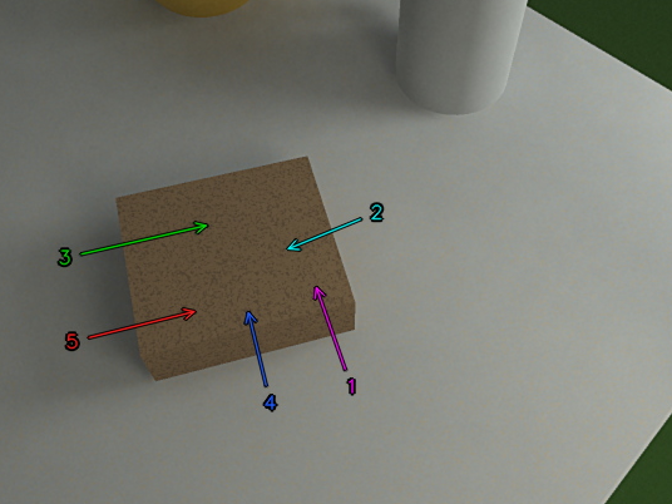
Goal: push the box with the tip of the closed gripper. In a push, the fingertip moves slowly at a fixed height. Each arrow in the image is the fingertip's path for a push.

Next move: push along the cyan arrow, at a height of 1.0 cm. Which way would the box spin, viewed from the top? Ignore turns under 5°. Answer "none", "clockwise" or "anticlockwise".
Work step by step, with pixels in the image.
The push goes from [360, 219] to [288, 248].
In the image, it goes mostly left.
The center of mass is at [234, 263]. Projected to the push's height, it's at [236, 269].
The push's line passes through the center of mass.
Pushing left, through the center of mass, slides it with almost no turn.
Answer: none
